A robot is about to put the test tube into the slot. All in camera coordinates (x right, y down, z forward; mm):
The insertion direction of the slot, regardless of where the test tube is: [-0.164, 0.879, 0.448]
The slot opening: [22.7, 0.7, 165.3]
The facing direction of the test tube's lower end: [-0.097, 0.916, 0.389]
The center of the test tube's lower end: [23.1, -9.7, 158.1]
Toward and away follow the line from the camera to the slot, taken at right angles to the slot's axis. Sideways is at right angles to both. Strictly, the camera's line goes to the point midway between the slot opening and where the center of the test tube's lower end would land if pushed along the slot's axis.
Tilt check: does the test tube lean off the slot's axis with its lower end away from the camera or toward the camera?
Toward

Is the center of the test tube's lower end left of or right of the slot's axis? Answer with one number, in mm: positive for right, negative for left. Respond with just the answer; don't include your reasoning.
-1

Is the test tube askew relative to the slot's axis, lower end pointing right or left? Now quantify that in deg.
5° right

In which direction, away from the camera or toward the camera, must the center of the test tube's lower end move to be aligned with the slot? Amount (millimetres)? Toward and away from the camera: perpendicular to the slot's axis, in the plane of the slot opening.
2 mm away
